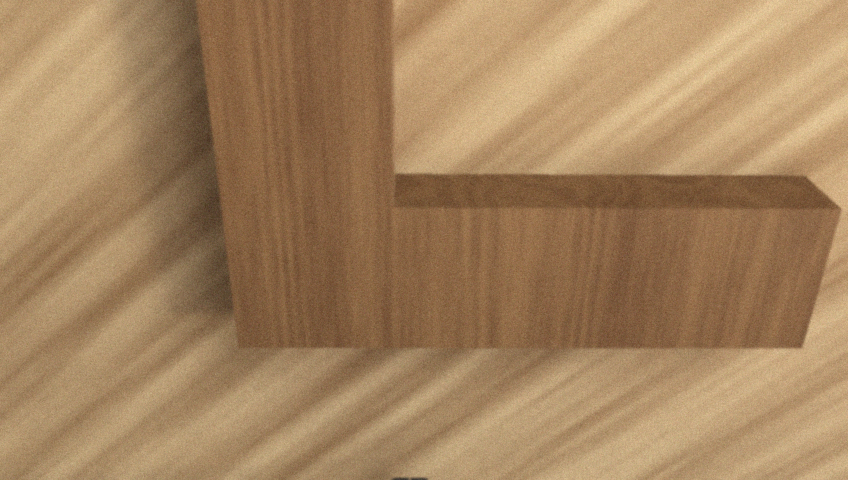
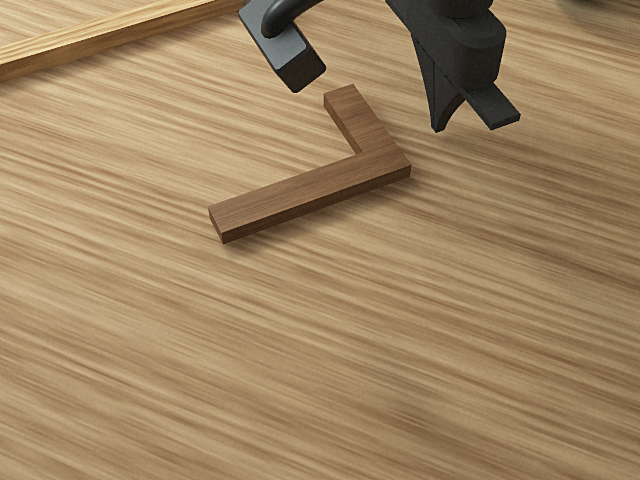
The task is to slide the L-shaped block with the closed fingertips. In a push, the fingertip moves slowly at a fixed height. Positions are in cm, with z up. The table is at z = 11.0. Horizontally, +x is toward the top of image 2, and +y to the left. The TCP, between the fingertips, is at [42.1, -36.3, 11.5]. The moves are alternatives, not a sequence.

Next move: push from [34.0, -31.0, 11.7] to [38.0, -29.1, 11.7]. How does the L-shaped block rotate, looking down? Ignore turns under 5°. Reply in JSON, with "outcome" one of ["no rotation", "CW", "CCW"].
{"outcome": "no rotation"}

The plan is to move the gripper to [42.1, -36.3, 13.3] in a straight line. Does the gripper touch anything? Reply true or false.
false

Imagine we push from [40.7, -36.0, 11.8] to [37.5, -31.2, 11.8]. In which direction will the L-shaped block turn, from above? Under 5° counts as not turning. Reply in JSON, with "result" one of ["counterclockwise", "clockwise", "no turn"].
{"result": "clockwise"}

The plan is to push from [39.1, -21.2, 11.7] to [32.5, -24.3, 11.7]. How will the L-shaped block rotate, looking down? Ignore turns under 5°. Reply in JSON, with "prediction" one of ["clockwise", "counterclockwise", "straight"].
{"prediction": "counterclockwise"}

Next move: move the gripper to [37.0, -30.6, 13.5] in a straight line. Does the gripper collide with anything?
No

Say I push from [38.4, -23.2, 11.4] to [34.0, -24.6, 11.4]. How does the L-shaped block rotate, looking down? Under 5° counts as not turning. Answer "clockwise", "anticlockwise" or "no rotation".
anticlockwise

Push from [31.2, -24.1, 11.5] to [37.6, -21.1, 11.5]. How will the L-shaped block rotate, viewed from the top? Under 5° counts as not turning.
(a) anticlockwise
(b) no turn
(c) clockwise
c

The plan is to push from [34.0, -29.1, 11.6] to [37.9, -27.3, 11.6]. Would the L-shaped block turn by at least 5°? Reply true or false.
true

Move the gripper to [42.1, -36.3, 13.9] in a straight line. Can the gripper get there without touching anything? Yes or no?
Yes

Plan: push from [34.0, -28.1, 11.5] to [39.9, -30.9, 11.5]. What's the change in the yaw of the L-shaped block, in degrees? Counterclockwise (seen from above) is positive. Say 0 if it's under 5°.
7

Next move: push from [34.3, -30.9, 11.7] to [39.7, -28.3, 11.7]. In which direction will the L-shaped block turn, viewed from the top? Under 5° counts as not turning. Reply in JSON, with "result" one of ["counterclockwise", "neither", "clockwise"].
{"result": "neither"}

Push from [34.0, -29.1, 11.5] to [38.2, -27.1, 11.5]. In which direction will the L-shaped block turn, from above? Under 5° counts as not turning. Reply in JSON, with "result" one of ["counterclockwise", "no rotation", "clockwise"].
{"result": "clockwise"}

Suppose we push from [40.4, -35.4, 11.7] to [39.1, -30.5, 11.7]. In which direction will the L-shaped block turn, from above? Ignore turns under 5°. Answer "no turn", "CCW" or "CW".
no turn

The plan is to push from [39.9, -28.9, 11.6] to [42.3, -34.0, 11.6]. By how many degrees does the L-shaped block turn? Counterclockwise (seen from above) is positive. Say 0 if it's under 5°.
-6

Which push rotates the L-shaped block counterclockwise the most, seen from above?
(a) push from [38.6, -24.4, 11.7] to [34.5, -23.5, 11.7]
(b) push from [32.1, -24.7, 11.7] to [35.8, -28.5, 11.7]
(a)
